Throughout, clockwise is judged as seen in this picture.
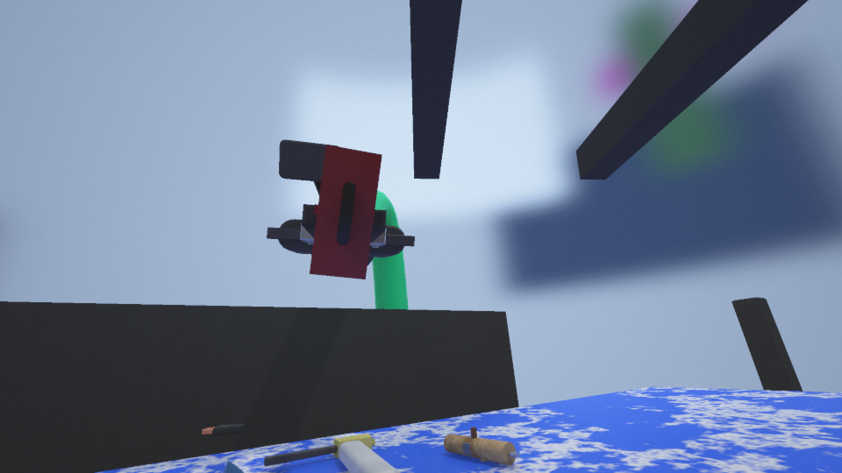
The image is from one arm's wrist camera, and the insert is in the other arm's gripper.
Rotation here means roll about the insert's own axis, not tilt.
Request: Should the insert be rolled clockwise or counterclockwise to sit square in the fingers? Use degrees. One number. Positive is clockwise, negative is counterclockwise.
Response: -3.9

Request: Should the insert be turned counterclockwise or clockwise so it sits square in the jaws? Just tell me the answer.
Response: Counterclockwise
